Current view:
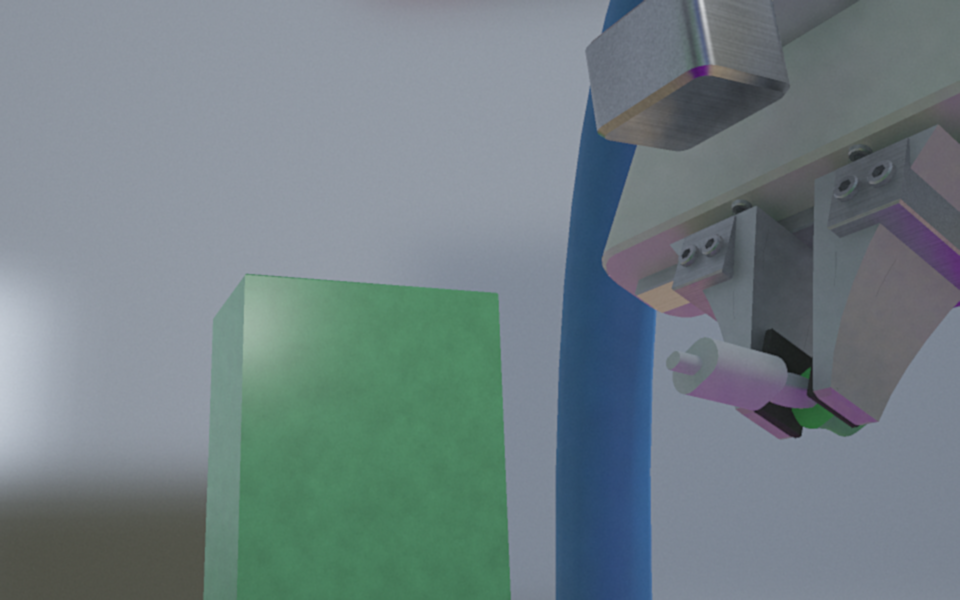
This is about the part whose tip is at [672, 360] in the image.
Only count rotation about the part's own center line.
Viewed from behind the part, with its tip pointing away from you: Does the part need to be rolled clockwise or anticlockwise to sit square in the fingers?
Anticlockwise

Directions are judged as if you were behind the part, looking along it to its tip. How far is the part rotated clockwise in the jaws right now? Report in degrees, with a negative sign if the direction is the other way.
+26
